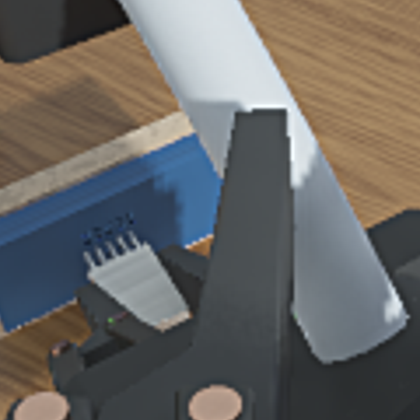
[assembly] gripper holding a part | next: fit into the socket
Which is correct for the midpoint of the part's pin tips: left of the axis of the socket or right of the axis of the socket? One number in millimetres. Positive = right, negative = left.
-2.8
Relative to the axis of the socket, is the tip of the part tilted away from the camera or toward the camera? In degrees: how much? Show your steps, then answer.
Tip at (108, 246)
20 mm back along its center line: (140, 298)
If it were straight, that would be at (139, 294)
The difference has a component of 4.9 px away from the camera
At about 1.94 px/mm, that's 4.9 / 1.94 = 2.5 mm
Its tail end leans asin(2.5 / 20) = 7° that way, so its tip points toward the camera
Final answer: 7° toward
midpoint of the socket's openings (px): (108, 229)
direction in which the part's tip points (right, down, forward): [-0.55, -0.76, 0.36]
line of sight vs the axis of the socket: 53°
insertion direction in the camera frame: [-0.54, -0.70, 0.47]
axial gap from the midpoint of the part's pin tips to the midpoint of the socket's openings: 2.9 mm
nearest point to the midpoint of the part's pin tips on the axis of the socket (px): (113, 235)
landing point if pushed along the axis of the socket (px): (103, 239)
